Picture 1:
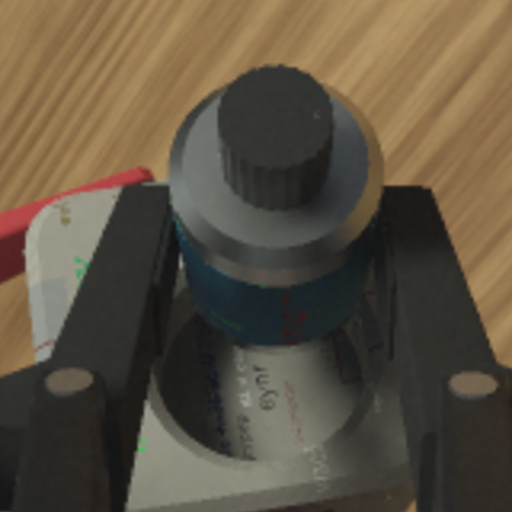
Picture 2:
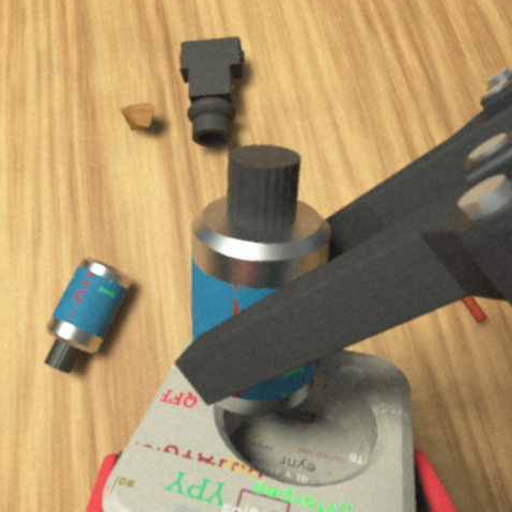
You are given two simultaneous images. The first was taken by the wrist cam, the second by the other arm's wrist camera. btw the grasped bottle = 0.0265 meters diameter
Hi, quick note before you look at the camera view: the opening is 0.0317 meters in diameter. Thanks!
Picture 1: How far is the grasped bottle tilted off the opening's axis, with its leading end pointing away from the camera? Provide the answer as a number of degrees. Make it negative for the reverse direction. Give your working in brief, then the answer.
Leading end at [276, 272]
50 mm back along its center line: [275, 117]
If it were straight, that would be at [275, 110]
The difference has a component of 7.0 px closer to the camera
At about 7.82 px/mm, that's 7.0 / 7.82 = 0.9 mm
Its tail end leans asin(0.9 / 50) = 1° that way, so its leading end points farther from the camera
Answer: 1
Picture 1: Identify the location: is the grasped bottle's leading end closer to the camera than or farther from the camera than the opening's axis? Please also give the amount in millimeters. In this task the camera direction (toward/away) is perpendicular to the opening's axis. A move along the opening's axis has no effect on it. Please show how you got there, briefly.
Picture 1: leading end at [276, 272], opening at [260, 352]
Picture 2: leading end at [252, 374], opening at [299, 408]
Let g be the gap along the axis, d the offset away from picture 1's camera, and s the offset to the right in picture 1
s ≈ 2.8 mm
In picture 1 it looks 11.6 mm out along the axis: 0.31 g + 0.95 d - 0.02 s = 11.6
In picture 2 it looks 5.3 mm out along the axis: 0.71 g + 0.17 d + 0.68 s = 5.3
Solving: g = 2.0 mm, d = 11.6 mm
Answer: farther, 11.6 mm
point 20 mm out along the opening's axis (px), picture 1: [257, 305]
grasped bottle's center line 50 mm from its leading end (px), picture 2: [264, 158]
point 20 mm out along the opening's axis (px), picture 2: [305, 328]
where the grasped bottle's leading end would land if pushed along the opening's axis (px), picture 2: [252, 382]
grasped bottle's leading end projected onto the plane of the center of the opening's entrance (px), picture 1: [277, 277]
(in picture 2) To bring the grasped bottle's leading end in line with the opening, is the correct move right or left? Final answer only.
right
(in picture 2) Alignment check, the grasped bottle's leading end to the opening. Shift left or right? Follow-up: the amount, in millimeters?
right, 10.2 mm
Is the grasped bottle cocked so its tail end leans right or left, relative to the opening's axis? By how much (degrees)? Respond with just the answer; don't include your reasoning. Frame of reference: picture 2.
right, 1°
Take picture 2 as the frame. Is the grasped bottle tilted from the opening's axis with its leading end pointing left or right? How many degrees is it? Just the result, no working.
left, 1°
